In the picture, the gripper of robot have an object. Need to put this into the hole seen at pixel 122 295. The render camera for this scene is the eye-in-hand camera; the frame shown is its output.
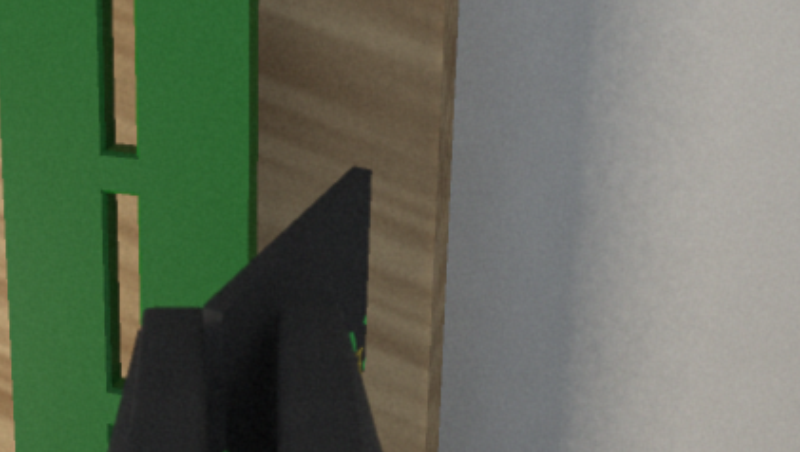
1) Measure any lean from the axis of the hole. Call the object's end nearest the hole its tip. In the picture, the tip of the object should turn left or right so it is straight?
left
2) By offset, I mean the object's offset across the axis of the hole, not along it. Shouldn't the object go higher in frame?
No
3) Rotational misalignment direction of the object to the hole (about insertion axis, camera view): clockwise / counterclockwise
clockwise
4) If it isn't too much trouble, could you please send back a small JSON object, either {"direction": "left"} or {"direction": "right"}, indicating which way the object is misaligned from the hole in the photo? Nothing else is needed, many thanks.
{"direction": "right"}
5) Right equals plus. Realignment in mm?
-31.2 mm
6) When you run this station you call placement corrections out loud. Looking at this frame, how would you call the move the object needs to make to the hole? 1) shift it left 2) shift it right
1
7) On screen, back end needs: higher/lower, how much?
Higher, 6°
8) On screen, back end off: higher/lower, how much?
Lower, 6°
